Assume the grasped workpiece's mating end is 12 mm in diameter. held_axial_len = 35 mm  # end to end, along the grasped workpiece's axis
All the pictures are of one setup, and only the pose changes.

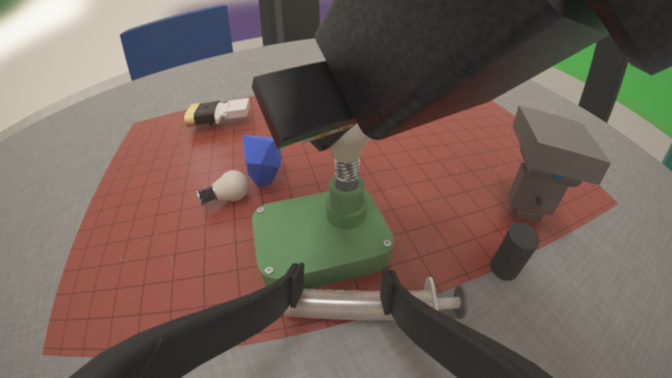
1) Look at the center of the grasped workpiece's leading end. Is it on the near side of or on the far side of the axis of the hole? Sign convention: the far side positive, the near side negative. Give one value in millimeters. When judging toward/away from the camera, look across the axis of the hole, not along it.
0.0
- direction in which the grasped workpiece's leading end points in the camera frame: [0.01, 0.76, 0.65]

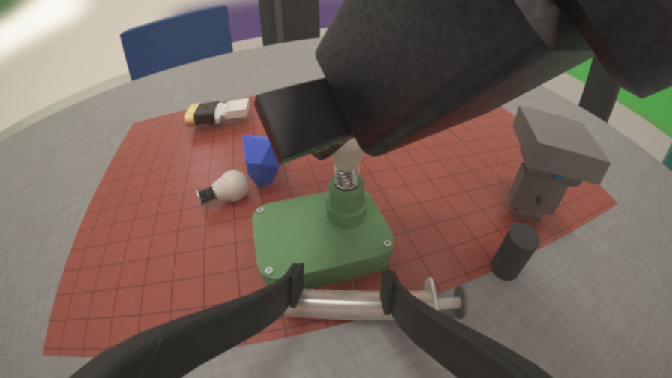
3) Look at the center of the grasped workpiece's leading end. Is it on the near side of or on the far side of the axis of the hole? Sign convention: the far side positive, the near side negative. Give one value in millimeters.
+0.2
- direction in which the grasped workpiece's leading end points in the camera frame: [0.01, 0.76, 0.65]

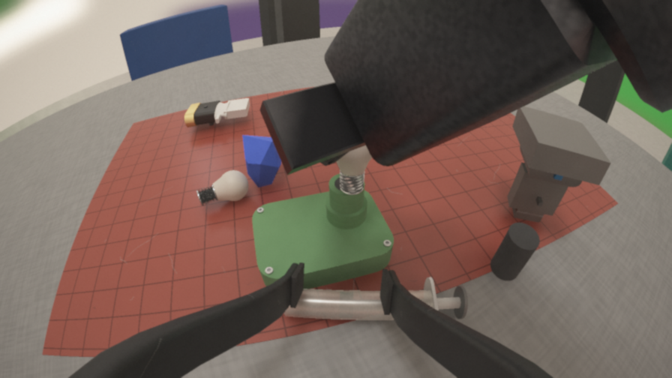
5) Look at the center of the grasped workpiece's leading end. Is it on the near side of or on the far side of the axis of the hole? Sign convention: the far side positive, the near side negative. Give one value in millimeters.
-3.7
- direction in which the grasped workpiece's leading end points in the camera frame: [0.01, 0.76, 0.65]

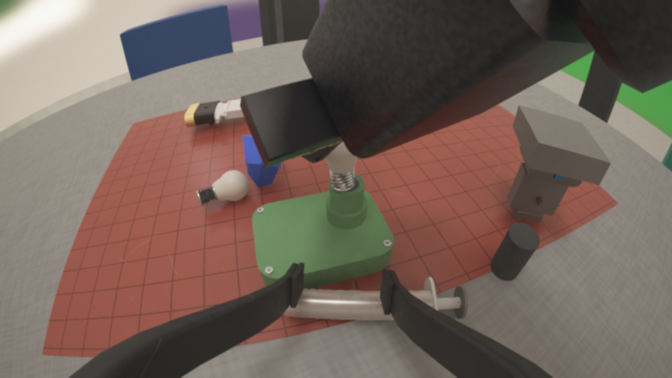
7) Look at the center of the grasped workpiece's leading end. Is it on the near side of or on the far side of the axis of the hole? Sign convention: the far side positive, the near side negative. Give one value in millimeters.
-1.3
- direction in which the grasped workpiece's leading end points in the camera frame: [0.05, 0.73, 0.68]

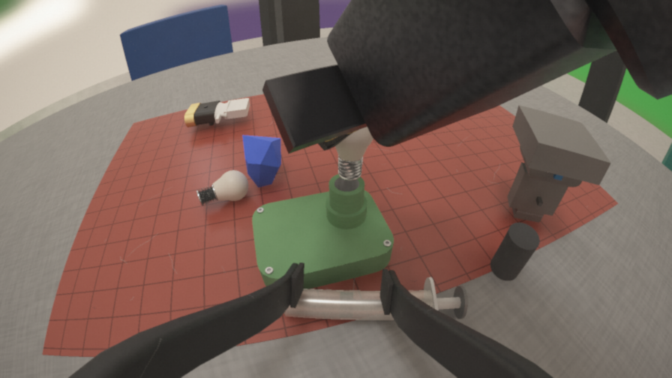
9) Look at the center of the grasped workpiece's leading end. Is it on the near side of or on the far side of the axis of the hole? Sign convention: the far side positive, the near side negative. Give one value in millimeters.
+1.3
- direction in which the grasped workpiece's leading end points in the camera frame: [-0.01, 0.74, 0.67]
